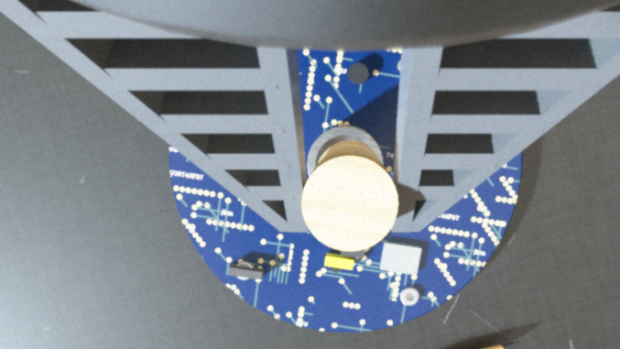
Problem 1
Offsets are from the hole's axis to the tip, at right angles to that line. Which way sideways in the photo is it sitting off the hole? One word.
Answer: right
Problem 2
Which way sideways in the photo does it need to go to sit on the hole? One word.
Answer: left
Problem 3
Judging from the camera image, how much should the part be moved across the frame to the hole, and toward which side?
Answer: 1.2 mm toward the left
